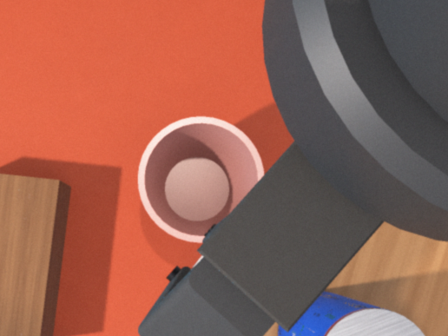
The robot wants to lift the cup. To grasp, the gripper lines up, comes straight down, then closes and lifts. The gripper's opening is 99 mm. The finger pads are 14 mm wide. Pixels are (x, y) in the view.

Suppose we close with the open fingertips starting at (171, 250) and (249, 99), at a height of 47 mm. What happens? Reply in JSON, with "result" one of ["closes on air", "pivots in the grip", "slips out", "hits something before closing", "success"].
{"result": "success"}
